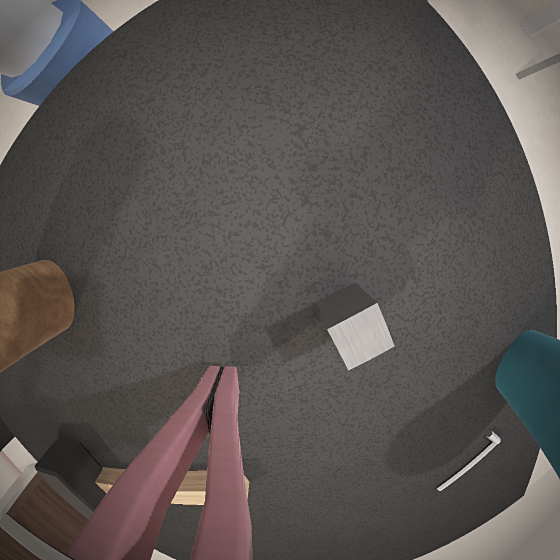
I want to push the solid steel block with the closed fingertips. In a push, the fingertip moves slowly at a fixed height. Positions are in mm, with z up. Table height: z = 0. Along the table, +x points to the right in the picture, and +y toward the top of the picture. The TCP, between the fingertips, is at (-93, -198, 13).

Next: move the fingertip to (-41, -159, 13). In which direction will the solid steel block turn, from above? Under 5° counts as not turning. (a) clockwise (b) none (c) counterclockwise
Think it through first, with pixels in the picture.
The push goes from (224, 380) to (331, 310).
In the picture, it goes mostly right.
The center of mass is at (352, 323).
The push's line passes above the center of mass.
Pushing right, above the center of mass, turns it clockwise.
Answer: a

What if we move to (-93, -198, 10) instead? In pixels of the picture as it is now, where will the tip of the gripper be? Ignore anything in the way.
(225, 377)

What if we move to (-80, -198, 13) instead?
(248, 381)

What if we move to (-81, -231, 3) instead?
(251, 414)
